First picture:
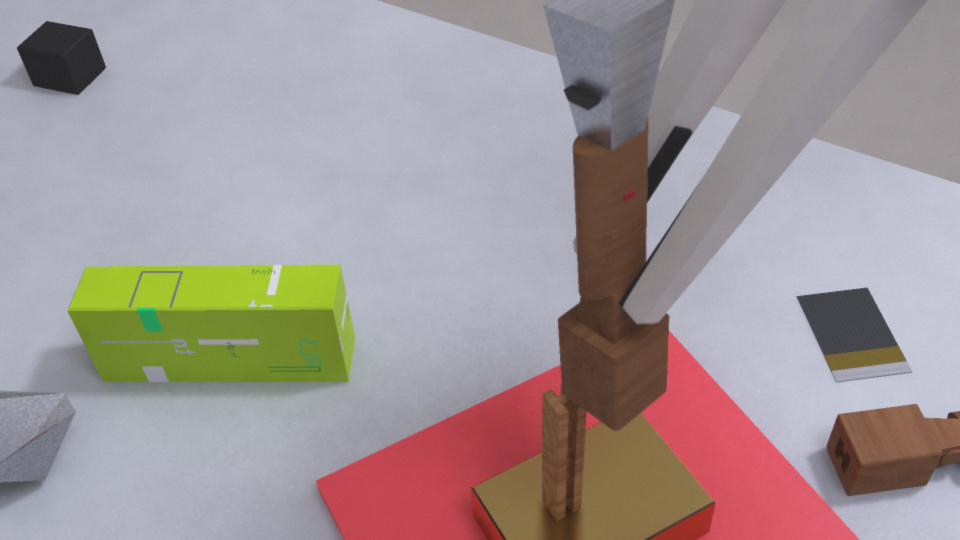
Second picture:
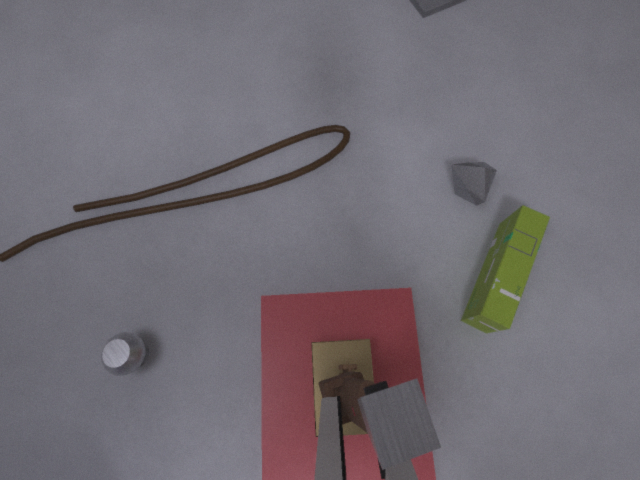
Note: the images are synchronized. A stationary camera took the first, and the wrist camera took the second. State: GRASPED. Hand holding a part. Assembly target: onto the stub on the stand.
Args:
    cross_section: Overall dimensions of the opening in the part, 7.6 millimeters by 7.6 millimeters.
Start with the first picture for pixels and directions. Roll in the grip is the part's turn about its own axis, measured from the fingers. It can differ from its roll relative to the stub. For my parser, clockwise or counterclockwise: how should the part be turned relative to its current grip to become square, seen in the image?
clockwise

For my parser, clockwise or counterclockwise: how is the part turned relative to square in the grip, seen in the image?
counterclockwise

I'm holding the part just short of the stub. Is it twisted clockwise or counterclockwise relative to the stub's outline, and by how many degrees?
Counterclockwise, 13 degrees.

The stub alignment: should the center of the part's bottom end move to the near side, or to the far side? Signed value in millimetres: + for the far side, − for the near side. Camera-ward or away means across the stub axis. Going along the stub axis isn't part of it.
-1.3

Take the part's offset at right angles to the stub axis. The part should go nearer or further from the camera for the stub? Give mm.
Nearer, 1.3 mm.

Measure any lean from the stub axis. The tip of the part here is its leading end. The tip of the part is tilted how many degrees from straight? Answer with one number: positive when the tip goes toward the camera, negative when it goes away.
+5°
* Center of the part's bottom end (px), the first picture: [614, 391]
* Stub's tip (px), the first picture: [564, 396]
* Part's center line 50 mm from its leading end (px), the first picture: [611, 209]
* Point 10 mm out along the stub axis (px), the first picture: [565, 367]
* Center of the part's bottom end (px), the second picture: [340, 394]
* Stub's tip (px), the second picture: [349, 372]
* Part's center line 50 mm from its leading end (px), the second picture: [362, 405]
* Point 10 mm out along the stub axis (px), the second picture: [351, 372]
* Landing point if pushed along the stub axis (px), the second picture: [340, 394]
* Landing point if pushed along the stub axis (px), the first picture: [613, 394]
